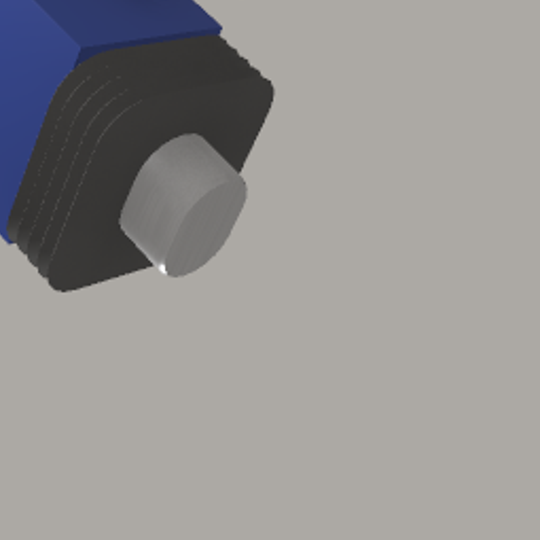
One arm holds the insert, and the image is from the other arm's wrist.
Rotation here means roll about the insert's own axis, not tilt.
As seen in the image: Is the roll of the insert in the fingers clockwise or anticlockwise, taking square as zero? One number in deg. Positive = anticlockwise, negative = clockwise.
+22

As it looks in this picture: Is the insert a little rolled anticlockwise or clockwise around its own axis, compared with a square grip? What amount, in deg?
Anticlockwise, 22°

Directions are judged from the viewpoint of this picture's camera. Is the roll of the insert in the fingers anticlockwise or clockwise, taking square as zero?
Anticlockwise
